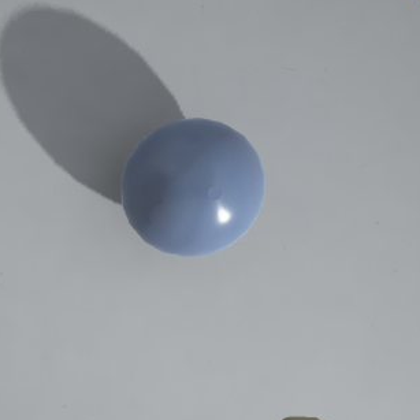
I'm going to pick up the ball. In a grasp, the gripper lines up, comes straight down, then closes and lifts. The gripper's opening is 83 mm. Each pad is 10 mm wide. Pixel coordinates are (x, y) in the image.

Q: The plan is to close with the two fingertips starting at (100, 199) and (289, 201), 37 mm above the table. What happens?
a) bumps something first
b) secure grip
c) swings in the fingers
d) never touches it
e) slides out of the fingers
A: b
